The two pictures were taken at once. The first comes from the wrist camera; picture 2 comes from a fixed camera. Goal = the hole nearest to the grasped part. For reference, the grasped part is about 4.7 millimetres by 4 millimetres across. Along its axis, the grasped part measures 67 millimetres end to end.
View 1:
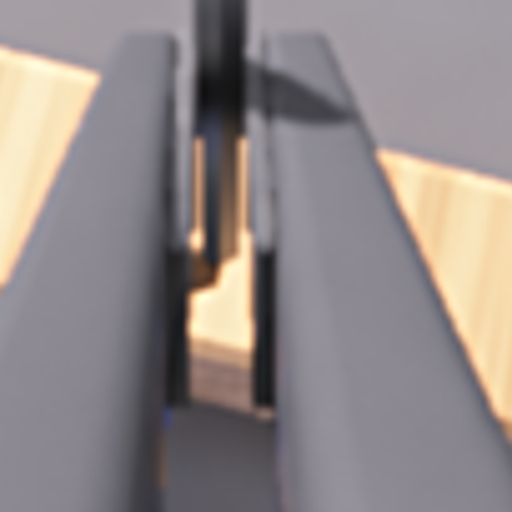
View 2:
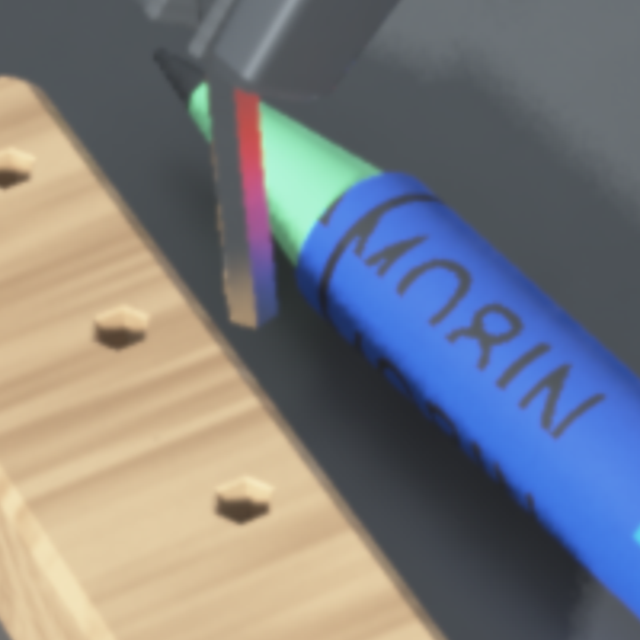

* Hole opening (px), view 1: (201, 270)
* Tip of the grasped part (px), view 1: (220, 245)
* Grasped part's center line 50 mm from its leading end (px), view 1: (220, 40)
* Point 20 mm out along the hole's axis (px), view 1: (224, 222)
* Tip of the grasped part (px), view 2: (252, 309)
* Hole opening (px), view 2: (243, 500)
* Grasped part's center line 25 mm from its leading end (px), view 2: (235, 122)
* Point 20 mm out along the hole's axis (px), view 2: (223, 342)
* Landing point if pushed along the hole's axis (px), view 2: (273, 488)
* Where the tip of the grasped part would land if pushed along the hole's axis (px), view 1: (195, 297)
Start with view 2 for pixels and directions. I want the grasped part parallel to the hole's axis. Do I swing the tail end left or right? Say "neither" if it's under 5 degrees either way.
neither
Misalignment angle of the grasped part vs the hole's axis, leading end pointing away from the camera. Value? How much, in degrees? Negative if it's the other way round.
8
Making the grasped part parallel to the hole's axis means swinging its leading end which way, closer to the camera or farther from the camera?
Closer
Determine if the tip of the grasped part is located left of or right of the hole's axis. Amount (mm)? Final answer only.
Right, 2.8 mm
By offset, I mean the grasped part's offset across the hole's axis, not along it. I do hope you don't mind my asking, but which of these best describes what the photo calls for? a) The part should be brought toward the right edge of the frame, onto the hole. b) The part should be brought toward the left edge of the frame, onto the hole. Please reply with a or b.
b
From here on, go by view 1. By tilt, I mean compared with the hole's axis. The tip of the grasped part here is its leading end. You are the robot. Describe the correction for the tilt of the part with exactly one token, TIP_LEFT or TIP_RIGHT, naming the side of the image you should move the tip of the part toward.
TIP_LEFT
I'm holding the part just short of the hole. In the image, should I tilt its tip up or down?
Up
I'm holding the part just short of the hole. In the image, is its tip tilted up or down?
Down
